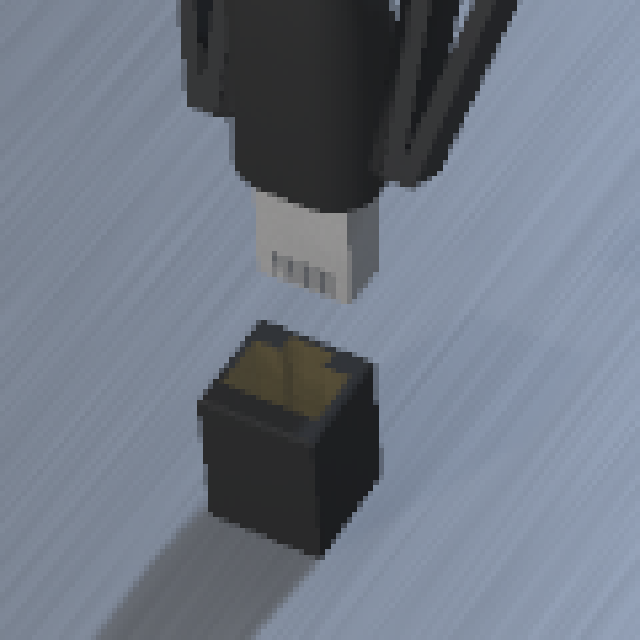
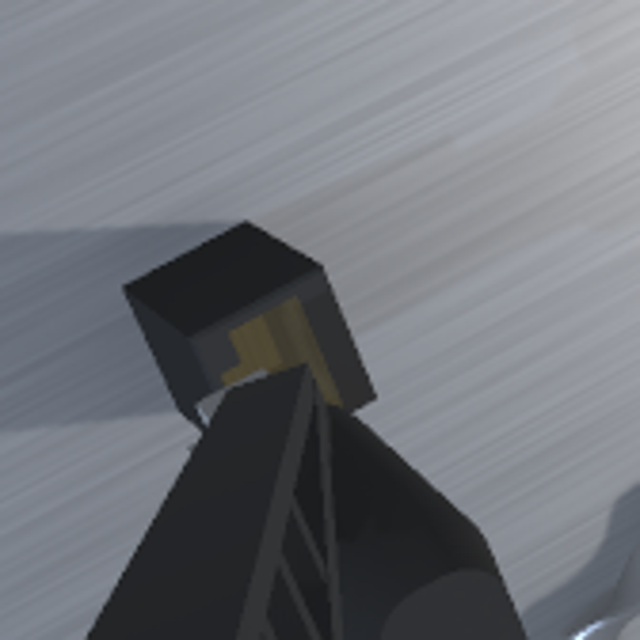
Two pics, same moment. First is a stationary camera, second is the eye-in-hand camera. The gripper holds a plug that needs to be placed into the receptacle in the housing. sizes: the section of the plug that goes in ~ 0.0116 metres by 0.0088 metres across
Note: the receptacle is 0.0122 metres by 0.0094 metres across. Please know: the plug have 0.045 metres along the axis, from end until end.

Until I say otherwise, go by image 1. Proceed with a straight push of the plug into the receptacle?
Not yet. Swing the plug's back end 3.2° closer to the camera, pivoting on its leading end. Shift the plug 4.6 mm left and 6.2 mm closer to the camera. Then slide it straight in.
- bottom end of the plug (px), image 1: (318, 271)
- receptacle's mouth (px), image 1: (285, 379)
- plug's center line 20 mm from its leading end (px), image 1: (313, 131)
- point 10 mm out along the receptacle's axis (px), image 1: (280, 317)
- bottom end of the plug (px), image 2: (253, 440)
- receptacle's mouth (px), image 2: (287, 370)
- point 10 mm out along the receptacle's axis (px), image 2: (330, 401)
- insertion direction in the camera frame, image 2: [-0.41, -0.25, 0.88]
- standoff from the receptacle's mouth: 10.0 mm
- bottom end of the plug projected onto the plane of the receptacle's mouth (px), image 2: (212, 406)
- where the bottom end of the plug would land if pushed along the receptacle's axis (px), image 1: (323, 335)
